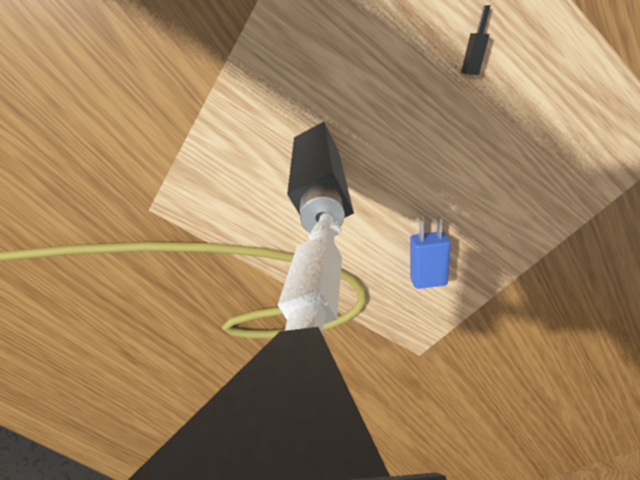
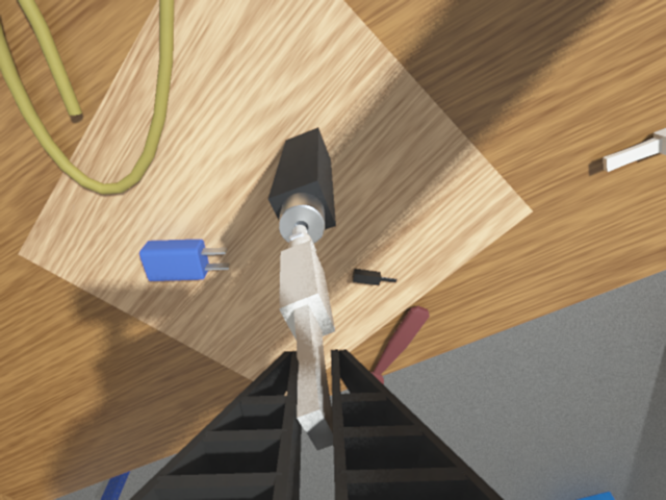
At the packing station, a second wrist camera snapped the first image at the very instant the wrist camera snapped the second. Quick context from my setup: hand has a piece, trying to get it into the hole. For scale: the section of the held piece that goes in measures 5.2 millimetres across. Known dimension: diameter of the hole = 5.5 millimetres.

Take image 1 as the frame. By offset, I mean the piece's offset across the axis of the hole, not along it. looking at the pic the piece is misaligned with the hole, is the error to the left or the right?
to the right
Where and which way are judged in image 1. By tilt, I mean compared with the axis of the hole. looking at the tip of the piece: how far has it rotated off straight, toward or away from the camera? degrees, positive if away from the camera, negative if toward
+4.8°
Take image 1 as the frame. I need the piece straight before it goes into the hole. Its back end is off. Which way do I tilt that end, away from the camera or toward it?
Away from the camera.
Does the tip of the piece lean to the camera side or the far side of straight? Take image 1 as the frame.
It leans to the far side, by 4.8°.
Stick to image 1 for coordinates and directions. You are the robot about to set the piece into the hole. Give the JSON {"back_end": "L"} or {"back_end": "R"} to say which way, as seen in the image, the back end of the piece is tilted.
{"back_end": "L"}
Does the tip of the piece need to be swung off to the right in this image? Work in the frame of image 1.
No.
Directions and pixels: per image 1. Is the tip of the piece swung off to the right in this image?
Yes.
